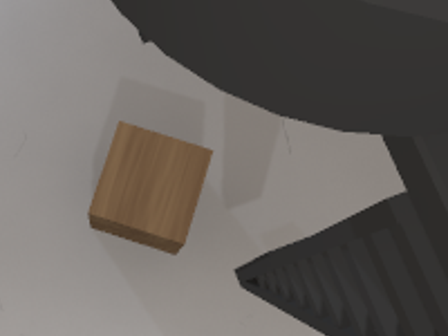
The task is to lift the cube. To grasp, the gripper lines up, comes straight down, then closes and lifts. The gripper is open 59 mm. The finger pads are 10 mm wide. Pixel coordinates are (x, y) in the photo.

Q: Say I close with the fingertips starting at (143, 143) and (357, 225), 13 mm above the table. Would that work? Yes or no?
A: No
